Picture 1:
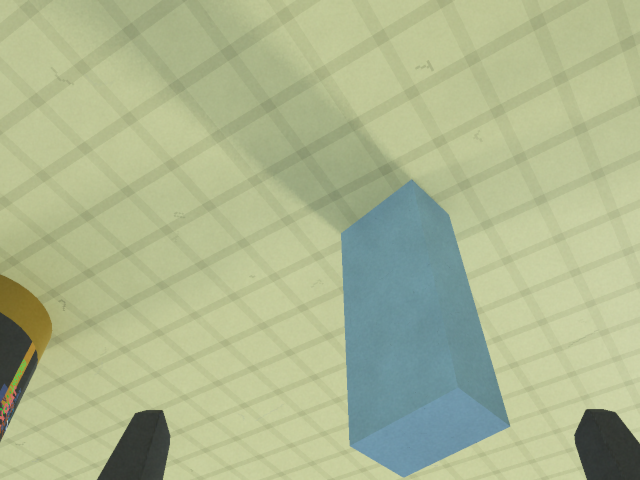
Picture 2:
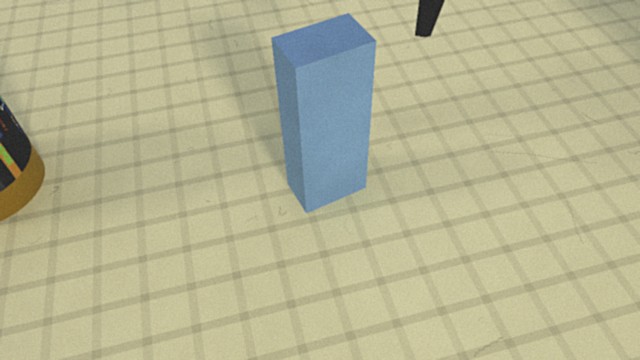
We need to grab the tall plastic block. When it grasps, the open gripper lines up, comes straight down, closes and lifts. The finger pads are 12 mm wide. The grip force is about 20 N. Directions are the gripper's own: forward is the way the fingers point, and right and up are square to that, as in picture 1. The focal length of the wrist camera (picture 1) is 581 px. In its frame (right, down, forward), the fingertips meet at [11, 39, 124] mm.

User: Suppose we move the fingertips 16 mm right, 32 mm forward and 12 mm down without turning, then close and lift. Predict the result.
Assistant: It's held firmly, and lifts cleanly.

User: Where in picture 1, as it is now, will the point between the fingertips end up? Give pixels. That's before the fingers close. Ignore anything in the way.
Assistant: [420, 346]
